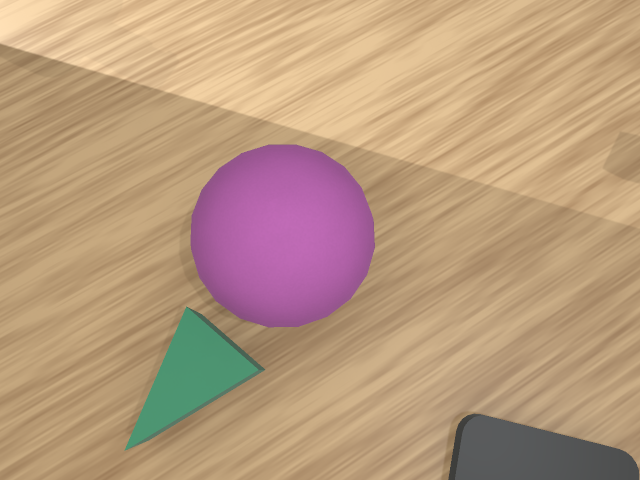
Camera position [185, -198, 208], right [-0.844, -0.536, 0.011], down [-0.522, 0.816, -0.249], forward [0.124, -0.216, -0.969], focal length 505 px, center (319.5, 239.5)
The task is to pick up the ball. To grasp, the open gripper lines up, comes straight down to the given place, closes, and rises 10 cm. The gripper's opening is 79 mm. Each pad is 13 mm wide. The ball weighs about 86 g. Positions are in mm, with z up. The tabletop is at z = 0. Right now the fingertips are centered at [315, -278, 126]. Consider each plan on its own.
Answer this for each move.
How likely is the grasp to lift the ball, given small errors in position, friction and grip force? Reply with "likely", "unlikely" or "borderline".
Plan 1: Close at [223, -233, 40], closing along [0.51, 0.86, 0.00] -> likely
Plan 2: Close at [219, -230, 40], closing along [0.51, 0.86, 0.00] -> likely
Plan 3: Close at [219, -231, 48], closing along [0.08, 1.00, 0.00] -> borderline
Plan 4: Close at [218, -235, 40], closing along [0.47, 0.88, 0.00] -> likely
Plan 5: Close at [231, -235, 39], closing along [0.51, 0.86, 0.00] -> likely
